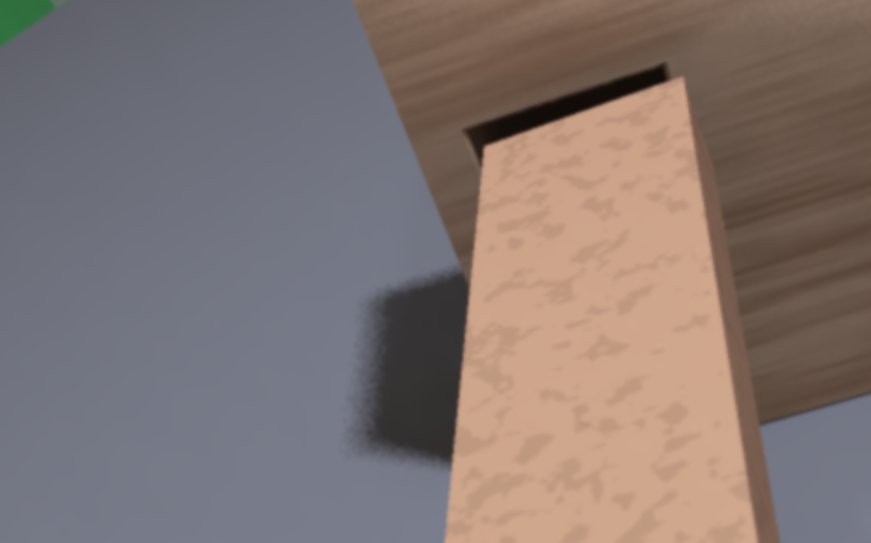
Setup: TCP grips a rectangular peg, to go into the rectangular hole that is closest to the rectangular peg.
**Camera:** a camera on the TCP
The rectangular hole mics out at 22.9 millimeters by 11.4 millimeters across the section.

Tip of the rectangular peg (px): (599, 157)
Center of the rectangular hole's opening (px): (579, 146)
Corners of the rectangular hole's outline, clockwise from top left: (466, 131), (663, 67), (690, 160), (500, 220)
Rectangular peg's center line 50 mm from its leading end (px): (610, 418)
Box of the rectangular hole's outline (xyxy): [466, 67, 690, 220]
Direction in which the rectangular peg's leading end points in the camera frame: [-0.01, -0.63, 0.78]
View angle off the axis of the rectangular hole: 22.8 deg
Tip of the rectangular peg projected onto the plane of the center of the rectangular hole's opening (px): (595, 132)
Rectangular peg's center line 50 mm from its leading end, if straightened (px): (638, 403)
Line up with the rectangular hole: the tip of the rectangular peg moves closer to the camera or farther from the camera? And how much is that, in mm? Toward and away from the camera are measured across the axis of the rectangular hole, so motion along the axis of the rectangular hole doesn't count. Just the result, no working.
Farther, 1.4 mm
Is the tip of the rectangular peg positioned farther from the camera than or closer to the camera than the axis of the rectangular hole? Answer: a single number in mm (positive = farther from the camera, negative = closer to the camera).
-1.4
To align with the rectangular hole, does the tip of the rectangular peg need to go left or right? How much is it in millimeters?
Left, 2.0 mm
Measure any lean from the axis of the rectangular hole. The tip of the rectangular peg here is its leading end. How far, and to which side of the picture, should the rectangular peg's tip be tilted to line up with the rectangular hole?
2.8° to the left
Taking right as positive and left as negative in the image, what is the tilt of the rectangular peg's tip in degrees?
2.8°
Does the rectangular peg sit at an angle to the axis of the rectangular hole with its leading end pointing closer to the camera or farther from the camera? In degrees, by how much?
Closer, 1.2 deg
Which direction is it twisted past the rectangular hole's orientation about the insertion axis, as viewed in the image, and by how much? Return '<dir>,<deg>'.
counterclockwise,2.7
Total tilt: 3.0 deg
